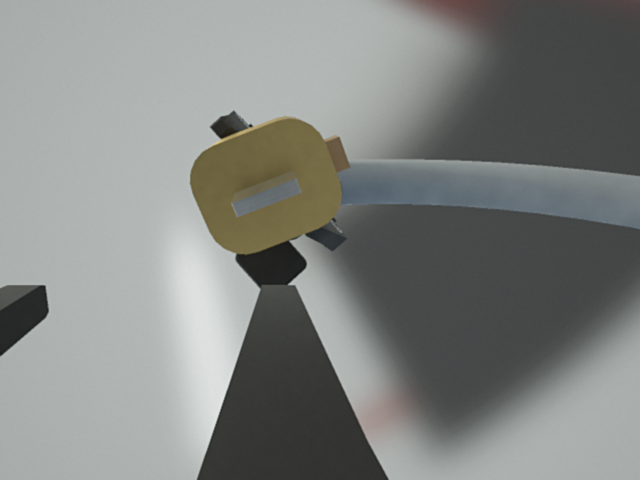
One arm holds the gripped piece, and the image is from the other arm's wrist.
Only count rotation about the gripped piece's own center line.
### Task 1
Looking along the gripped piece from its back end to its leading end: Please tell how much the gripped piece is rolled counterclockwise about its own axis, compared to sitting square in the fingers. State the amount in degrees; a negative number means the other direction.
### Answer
21

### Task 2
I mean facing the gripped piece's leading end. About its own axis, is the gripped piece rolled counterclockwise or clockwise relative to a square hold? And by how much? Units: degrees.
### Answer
clockwise, 21°

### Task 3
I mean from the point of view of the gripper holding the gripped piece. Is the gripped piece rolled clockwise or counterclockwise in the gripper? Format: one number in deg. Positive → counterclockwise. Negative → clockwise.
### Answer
21
